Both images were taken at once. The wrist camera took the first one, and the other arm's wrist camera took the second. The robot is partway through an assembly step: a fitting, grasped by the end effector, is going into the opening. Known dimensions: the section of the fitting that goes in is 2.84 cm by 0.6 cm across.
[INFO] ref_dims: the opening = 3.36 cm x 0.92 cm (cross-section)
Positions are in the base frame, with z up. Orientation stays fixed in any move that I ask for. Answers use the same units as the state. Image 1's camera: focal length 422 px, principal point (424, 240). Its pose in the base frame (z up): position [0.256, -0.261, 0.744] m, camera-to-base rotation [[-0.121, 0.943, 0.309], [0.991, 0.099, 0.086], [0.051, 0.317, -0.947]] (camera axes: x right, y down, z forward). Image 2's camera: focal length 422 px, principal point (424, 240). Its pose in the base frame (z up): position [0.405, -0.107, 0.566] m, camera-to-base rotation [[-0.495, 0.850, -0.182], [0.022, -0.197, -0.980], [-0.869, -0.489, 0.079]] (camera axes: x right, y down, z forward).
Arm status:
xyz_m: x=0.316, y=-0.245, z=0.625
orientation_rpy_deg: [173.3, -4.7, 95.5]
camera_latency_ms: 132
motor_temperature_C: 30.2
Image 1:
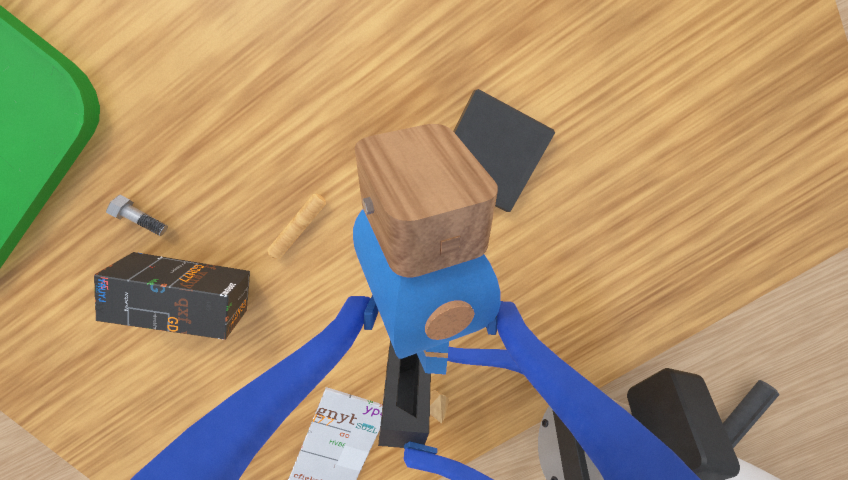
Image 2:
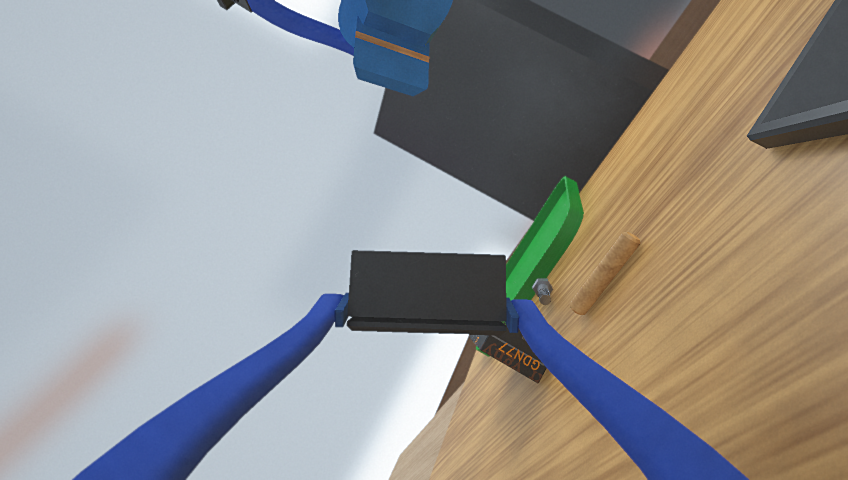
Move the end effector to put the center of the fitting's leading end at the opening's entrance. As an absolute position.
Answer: x=0.364, y=-0.243, z=0.581

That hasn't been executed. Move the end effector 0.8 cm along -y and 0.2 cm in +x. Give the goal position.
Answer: x=0.318, y=-0.253, z=0.625
